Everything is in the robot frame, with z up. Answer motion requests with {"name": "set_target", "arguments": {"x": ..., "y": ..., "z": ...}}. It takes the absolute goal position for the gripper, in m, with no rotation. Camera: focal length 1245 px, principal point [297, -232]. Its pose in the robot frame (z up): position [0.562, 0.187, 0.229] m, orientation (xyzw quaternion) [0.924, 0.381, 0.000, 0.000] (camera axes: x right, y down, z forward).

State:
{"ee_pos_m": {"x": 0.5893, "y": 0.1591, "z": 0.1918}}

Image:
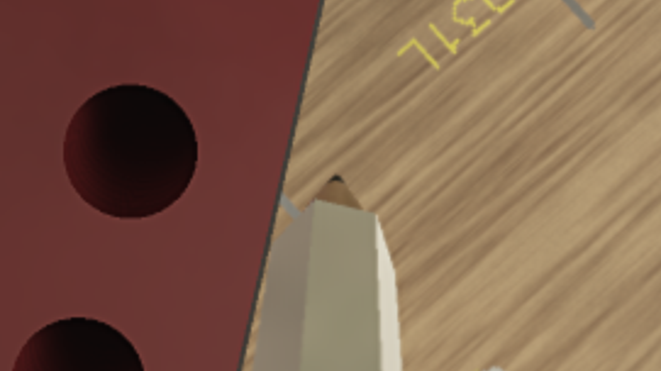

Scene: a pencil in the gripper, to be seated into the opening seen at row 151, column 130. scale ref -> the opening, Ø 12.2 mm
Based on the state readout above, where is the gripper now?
{"x": 0.5893, "y": 0.1591, "z": 0.1918}
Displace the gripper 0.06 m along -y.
{"name": "set_target", "arguments": {"x": 0.5893, "y": 0.0991, "z": 0.1918}}
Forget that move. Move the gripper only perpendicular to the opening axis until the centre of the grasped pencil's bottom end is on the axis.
{"name": "set_target", "arguments": {"x": 0.5777, "y": 0.1450, "z": 0.1918}}
